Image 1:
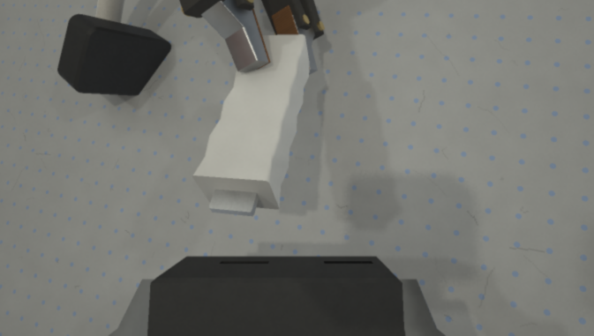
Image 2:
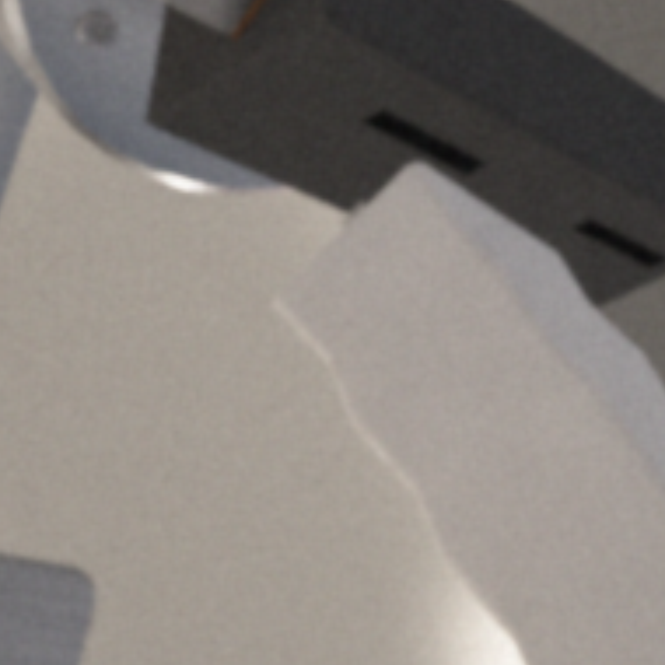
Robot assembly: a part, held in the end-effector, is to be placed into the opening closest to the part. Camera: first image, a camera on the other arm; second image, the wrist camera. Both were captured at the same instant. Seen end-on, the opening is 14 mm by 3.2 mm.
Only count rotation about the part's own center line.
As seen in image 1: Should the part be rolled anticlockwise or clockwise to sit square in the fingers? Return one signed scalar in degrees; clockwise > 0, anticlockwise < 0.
-26
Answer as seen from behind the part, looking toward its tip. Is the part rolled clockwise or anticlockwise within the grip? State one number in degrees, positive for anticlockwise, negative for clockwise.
26
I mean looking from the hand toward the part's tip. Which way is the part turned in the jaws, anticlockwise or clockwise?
Anticlockwise
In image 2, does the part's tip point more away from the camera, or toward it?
Away
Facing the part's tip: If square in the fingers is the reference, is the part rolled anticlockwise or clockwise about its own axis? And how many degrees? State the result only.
26° clockwise
